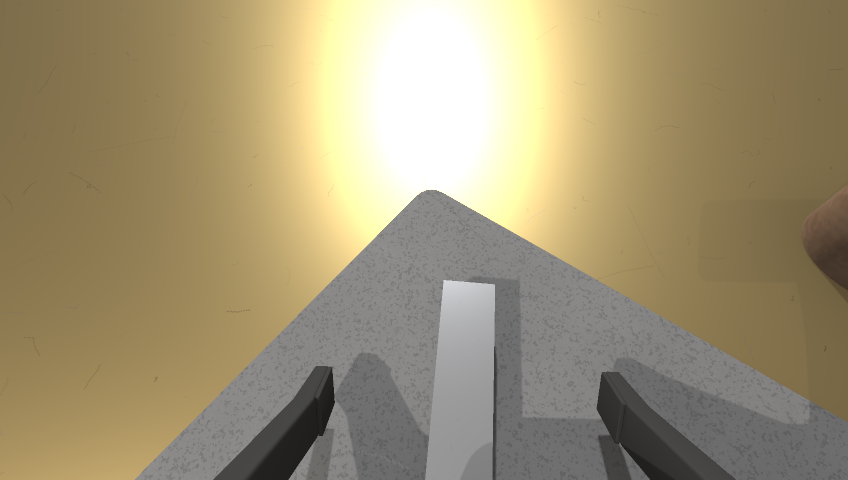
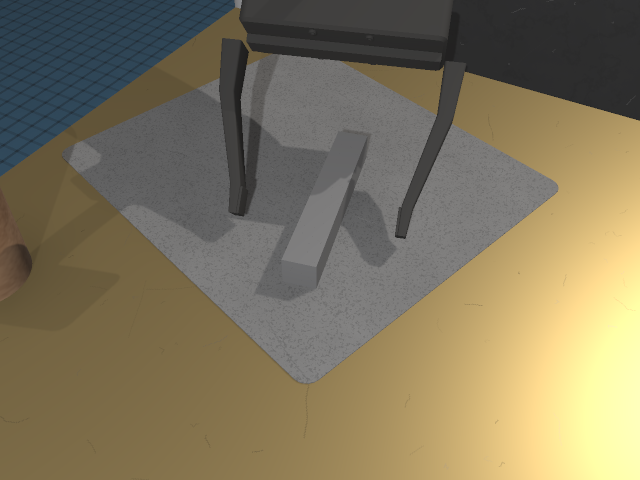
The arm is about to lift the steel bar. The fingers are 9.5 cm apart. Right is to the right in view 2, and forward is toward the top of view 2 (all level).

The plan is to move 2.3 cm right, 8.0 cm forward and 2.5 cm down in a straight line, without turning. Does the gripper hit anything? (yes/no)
yes
